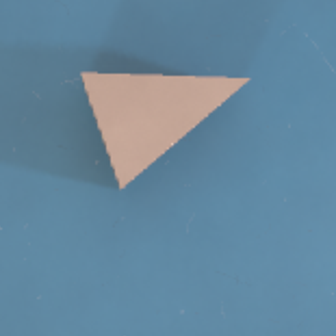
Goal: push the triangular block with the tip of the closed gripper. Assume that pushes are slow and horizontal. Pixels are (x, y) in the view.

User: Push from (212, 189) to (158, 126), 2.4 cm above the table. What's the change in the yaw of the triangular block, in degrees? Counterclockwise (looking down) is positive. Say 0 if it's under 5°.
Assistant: 0
